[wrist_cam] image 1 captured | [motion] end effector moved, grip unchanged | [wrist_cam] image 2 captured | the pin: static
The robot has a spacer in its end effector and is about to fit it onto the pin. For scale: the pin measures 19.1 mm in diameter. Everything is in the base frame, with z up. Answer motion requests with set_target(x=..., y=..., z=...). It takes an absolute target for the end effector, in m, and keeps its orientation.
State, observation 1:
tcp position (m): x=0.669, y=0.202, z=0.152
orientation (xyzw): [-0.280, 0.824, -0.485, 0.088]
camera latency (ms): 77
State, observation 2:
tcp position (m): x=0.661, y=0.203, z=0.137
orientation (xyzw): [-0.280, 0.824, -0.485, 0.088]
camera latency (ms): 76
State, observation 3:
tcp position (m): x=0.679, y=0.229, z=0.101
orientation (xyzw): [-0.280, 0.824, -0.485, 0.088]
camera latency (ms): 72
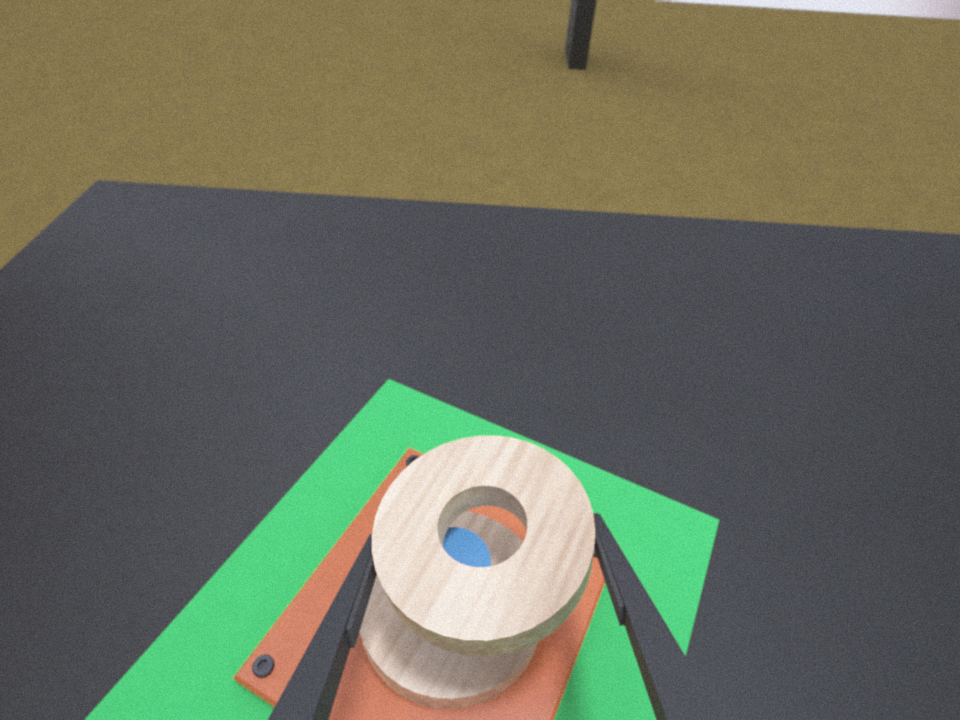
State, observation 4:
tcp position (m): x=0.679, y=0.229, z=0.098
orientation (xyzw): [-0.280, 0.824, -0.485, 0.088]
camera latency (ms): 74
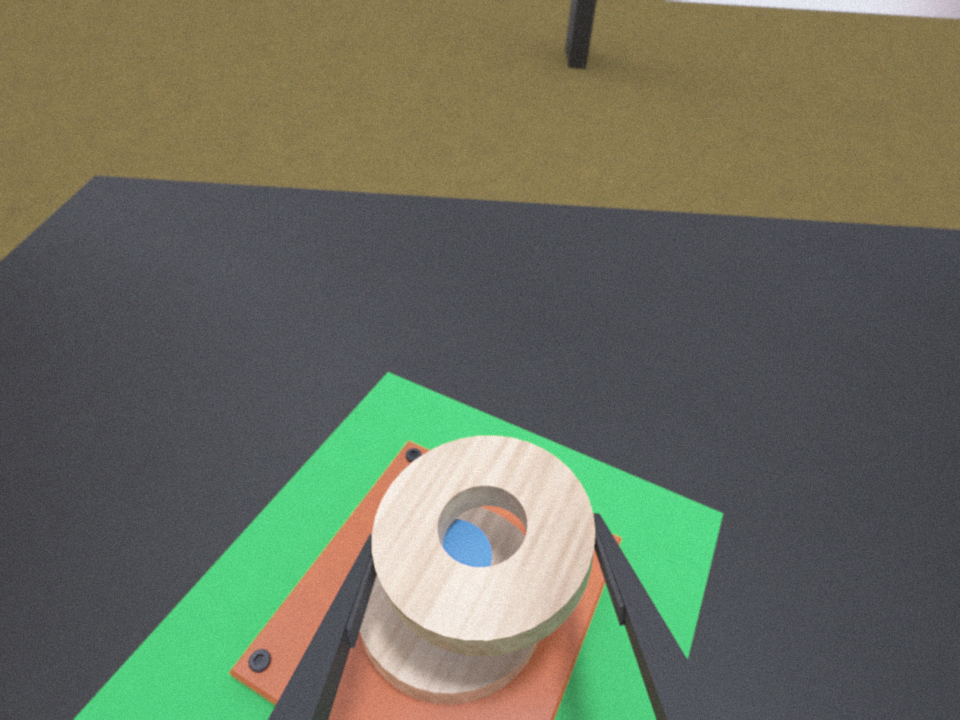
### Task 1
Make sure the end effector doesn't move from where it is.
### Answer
set_target(x=0.679, y=0.229, z=0.098)
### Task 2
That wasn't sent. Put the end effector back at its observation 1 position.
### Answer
set_target(x=0.669, y=0.202, z=0.152)
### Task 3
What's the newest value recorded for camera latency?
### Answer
74 ms
